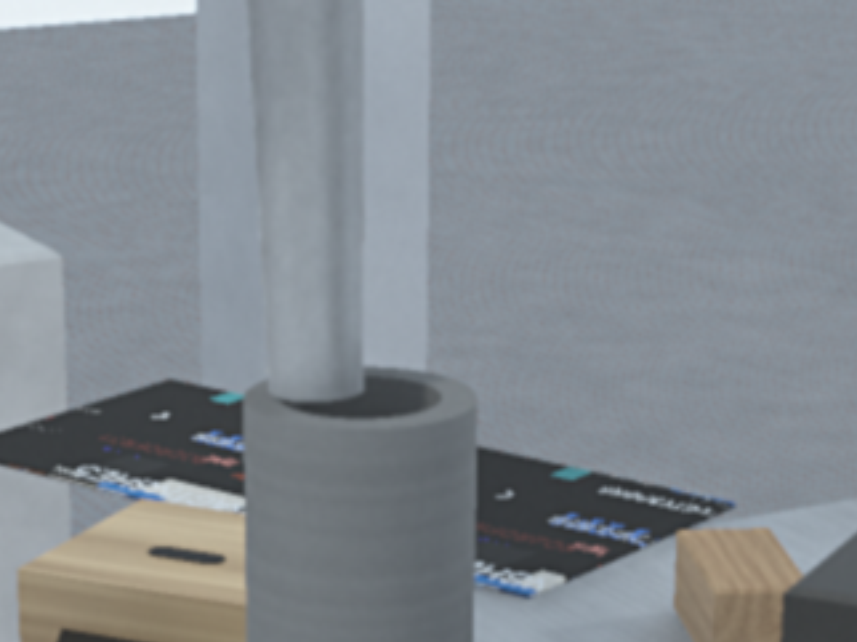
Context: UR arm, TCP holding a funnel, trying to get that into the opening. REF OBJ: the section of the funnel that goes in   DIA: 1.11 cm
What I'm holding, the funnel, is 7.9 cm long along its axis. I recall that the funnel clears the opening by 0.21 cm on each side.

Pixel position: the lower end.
(316, 390)
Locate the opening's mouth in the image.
(360, 396)
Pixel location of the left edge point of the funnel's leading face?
(269, 391)
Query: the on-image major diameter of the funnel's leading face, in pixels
93 px
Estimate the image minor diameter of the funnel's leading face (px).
22 px
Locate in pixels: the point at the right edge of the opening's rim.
(442, 396)
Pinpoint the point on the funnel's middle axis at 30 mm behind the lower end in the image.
(307, 68)
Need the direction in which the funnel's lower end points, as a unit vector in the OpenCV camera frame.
[0.03, 0.95, 0.31]
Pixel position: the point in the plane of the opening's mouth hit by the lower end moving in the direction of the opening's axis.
(316, 395)
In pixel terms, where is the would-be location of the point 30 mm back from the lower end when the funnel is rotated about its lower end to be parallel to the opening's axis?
(315, 69)
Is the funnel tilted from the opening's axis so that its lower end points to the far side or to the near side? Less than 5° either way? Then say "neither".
neither
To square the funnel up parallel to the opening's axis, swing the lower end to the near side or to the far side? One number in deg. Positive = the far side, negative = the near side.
+2
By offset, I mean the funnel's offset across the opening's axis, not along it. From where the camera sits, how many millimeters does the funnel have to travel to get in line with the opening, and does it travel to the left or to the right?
4.2 mm, to the right
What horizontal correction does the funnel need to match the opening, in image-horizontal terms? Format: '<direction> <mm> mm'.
right 4.2 mm
